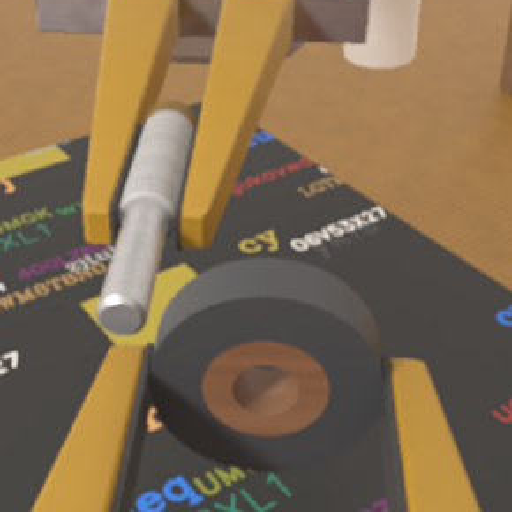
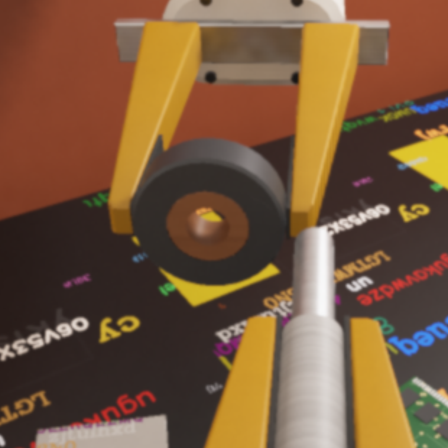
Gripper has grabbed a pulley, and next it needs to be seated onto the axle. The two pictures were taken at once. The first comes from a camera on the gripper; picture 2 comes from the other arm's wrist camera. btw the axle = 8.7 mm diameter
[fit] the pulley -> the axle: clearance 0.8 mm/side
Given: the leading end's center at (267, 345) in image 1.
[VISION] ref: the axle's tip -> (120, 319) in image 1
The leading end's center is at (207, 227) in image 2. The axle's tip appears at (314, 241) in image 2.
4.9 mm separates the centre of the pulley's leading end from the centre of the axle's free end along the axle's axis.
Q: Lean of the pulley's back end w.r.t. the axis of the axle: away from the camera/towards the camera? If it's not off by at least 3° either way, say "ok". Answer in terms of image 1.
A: ok
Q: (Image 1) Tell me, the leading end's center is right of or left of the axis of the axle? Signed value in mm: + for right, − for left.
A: 24.8
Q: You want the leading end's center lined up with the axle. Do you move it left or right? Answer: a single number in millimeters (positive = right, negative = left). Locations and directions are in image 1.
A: -24.8
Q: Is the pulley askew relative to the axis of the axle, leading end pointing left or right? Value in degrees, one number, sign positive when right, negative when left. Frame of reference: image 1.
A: 0.0
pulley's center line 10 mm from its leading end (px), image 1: (265, 387)
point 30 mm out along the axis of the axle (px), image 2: (315, 175)
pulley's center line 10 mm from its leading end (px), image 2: (213, 204)
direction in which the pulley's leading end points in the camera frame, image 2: [-0.04, 0.53, -0.85]
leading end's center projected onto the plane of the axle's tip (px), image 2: (205, 239)
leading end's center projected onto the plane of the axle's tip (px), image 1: (268, 326)
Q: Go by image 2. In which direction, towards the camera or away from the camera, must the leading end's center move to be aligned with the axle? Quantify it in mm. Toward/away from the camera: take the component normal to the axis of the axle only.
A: 3.2 mm towards
